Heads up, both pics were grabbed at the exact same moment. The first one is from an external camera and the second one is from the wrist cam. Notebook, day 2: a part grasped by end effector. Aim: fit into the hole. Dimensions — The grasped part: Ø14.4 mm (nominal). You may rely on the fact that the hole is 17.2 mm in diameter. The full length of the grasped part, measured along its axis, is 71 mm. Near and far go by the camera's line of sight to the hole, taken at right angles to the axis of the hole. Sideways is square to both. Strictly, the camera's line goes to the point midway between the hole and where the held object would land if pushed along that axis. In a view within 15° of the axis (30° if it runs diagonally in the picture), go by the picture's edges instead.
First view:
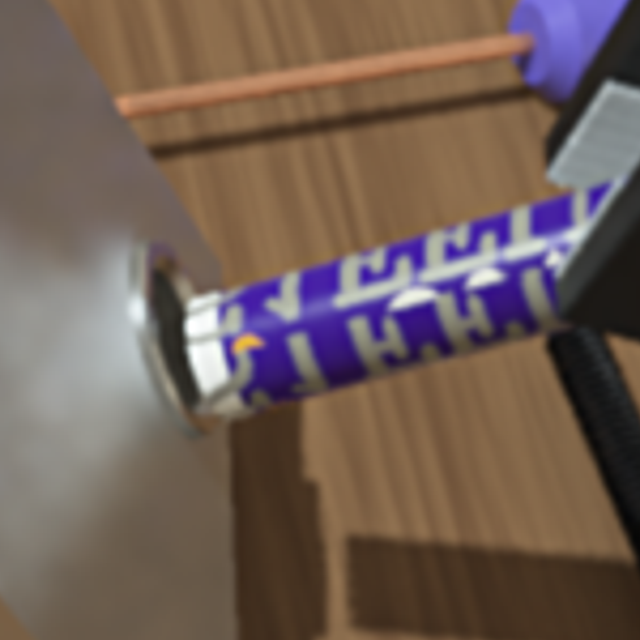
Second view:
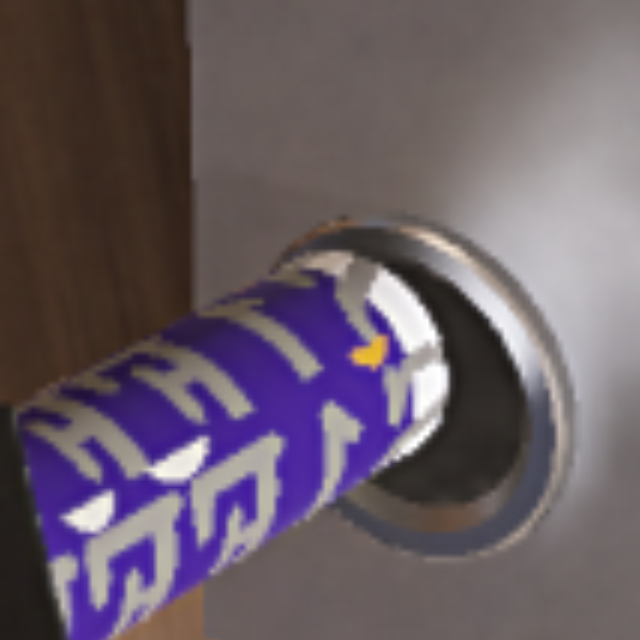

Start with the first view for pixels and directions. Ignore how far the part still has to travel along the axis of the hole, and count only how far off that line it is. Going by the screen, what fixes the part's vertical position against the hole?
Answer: Bring it higher
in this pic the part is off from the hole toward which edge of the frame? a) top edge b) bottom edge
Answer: b
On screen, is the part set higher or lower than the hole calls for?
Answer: lower
